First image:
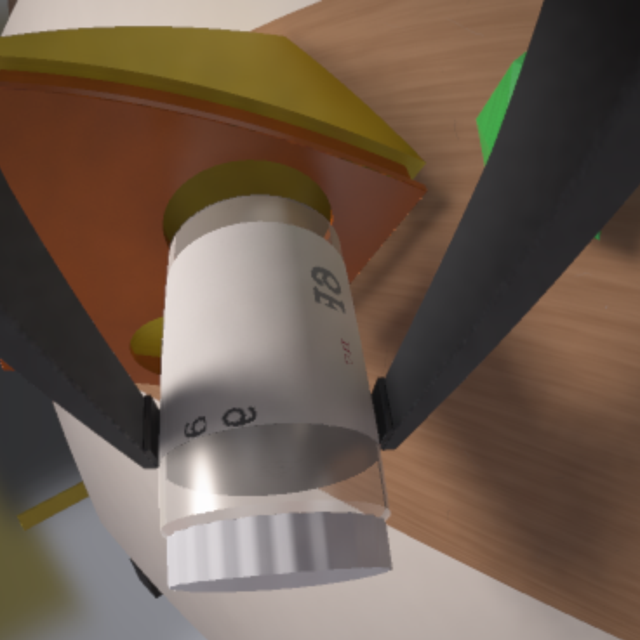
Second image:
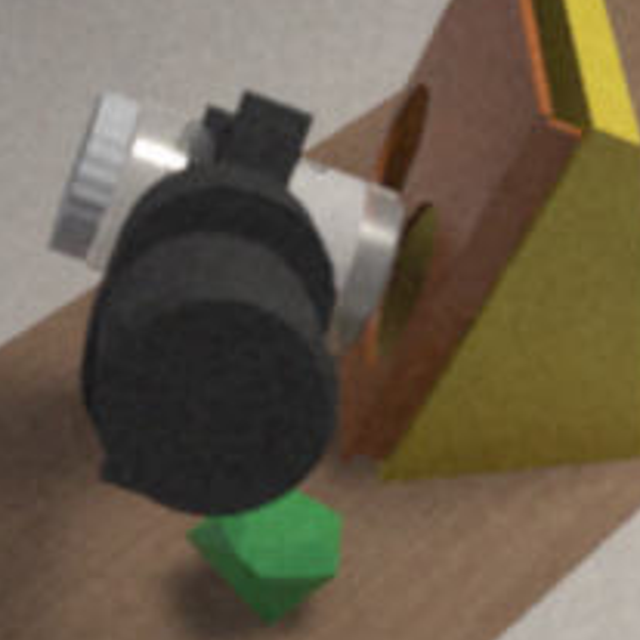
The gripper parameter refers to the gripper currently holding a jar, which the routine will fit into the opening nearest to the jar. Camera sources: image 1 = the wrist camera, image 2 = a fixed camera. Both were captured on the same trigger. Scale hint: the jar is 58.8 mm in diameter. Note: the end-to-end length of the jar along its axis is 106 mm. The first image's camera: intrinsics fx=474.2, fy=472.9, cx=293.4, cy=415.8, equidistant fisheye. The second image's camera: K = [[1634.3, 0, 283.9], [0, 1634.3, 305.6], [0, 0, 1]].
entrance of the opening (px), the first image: (248,228)
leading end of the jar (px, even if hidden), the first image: (255,256)
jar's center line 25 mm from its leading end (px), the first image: (258,313)
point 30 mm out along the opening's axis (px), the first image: (251,293)
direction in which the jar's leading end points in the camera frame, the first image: [-0.09, -0.91, 0.41]
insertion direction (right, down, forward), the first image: [-0.09, -0.91, 0.41]
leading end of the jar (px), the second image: (369,274)
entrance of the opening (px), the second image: (400,282)
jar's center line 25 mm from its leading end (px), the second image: (302,250)
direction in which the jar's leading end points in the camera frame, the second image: [0.93, 0.32, 0.19]
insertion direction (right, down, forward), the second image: [0.93, 0.32, 0.19]
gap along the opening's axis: 10.1 mm
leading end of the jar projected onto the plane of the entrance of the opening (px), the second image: (395,284)
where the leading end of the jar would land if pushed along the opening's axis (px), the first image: (253,236)

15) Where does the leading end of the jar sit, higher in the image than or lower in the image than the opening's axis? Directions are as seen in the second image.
lower

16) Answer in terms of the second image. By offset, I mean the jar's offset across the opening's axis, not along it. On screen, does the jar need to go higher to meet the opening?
Yes

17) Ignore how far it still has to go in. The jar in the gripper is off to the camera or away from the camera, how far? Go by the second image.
Away from the camera, 4.6 mm.

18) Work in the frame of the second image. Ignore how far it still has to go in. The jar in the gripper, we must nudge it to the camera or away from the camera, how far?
To the camera, 4.6 mm.

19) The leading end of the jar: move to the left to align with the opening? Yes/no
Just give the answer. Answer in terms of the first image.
yes

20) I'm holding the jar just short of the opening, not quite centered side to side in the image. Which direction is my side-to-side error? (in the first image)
Rightward.
